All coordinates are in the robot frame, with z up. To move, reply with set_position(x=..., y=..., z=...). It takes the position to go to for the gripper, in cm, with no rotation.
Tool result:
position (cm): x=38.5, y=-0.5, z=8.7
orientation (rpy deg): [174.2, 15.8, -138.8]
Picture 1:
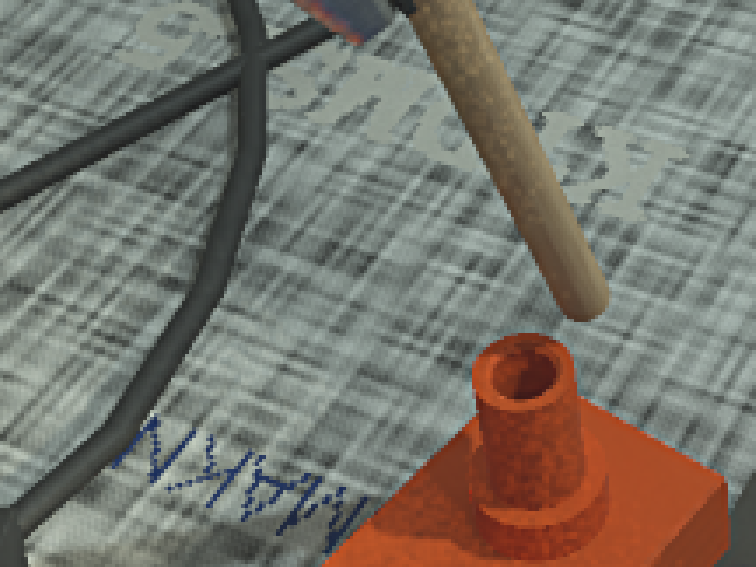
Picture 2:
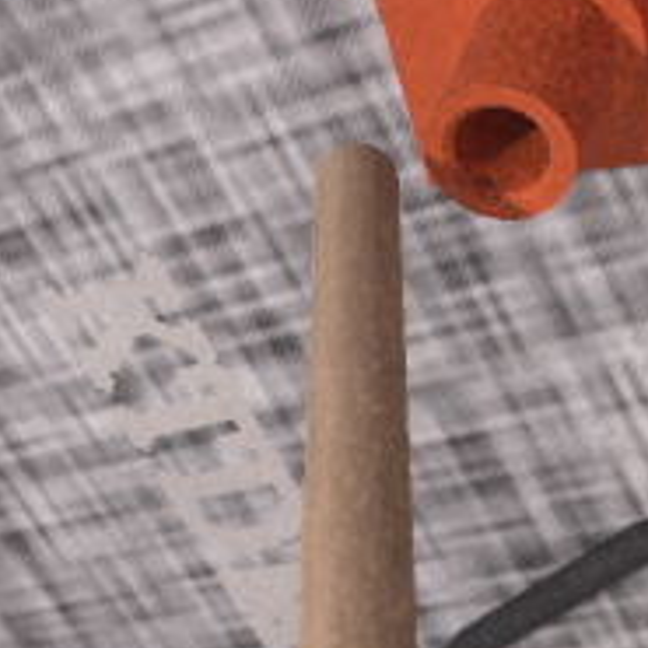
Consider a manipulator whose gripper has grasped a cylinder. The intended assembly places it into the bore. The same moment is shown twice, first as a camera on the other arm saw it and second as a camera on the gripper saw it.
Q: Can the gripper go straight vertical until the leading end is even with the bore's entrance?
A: set_position(x=38.5, y=-0.5, z=8.4)
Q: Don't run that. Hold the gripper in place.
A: set_position(x=38.5, y=-0.5, z=8.7)
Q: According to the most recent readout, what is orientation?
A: [174.2, 15.8, -138.8]
